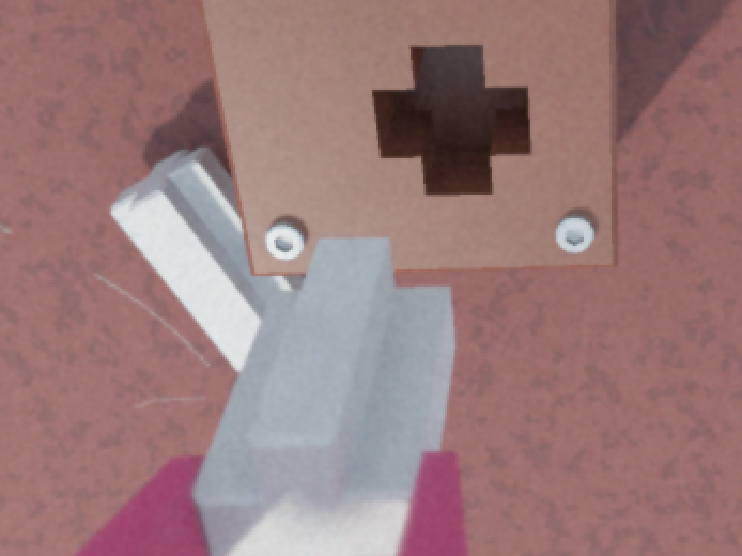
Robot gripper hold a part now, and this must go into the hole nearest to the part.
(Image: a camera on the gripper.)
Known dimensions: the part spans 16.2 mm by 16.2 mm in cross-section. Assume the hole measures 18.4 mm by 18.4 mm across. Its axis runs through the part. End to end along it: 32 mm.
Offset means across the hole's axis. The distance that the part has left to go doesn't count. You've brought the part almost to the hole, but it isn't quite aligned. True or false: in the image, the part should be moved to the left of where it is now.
False
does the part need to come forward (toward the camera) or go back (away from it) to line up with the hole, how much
forward, 3 mm
